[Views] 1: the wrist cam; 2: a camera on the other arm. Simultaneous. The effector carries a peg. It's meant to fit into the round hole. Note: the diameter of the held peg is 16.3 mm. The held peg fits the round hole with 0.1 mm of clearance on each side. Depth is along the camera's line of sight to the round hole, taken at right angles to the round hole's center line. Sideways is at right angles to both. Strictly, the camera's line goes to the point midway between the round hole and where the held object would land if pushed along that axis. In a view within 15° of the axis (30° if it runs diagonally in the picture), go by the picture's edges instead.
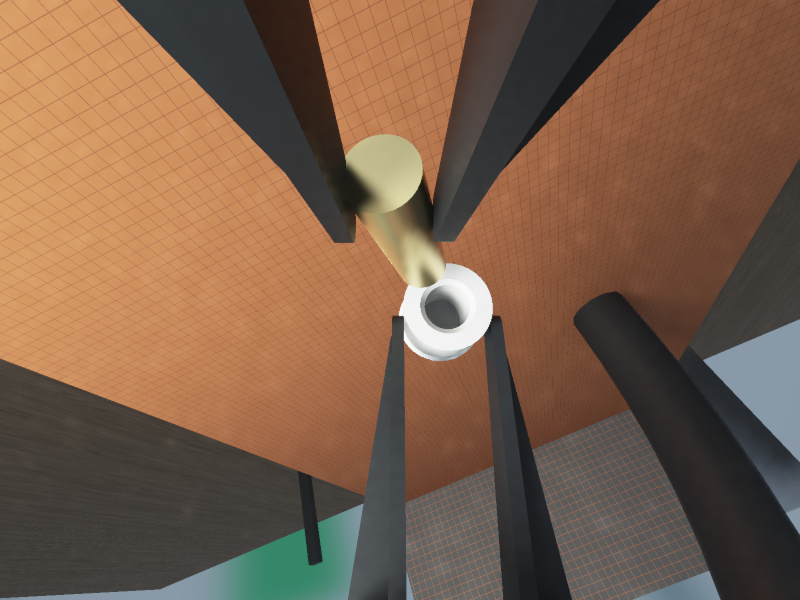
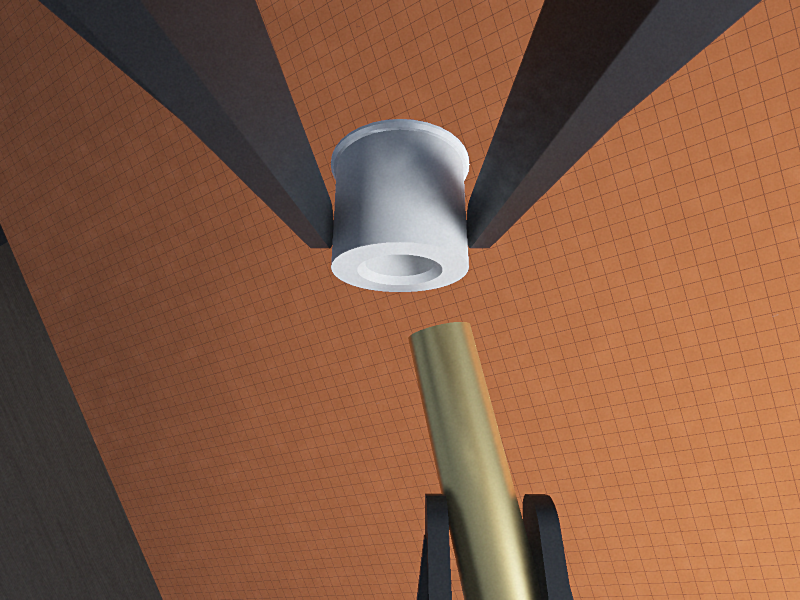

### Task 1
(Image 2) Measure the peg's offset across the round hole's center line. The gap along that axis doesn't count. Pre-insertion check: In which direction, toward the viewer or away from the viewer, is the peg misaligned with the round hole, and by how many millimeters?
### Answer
Away from the viewer, 12.1 mm
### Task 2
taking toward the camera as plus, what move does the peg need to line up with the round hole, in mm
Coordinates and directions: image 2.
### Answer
+12.1 mm
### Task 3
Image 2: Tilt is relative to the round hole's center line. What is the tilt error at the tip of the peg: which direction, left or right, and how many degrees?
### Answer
Left, 12°
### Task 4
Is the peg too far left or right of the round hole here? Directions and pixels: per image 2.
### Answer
right
